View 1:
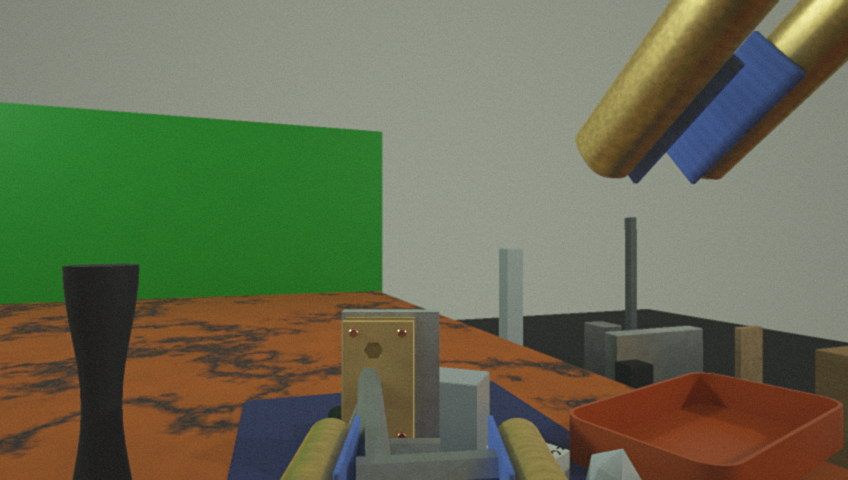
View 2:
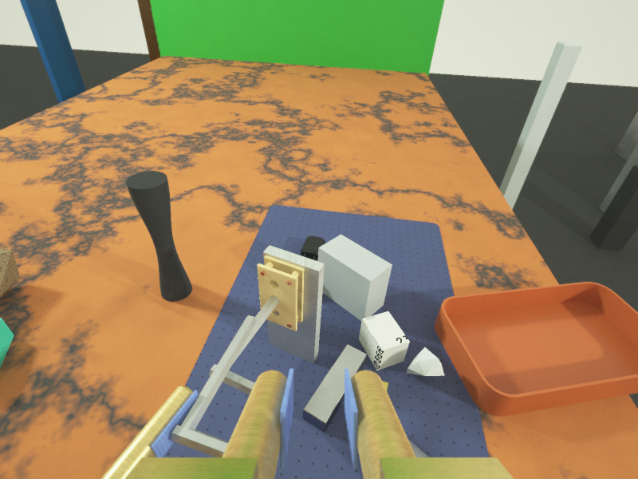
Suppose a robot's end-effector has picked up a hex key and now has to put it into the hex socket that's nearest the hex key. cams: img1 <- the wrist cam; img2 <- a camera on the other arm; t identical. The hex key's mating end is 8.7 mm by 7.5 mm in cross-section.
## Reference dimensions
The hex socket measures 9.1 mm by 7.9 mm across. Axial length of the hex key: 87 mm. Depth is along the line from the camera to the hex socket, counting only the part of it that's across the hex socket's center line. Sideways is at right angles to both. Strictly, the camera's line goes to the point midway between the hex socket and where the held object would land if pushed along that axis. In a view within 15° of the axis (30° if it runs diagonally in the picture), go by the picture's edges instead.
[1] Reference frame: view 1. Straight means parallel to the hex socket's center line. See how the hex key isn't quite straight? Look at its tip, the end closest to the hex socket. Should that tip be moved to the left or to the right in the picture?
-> Right

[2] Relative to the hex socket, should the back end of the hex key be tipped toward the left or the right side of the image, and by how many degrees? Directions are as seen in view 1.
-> Toward the left side, 7 degrees

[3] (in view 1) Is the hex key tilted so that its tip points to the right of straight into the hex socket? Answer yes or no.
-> no

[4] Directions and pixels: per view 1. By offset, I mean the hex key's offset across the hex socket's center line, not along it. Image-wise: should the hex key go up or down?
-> Up

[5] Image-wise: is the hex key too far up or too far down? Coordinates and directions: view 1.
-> Too far down

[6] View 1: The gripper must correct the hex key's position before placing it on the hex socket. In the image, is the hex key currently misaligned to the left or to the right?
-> To the right

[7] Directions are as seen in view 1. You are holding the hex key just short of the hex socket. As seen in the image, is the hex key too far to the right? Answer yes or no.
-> Yes
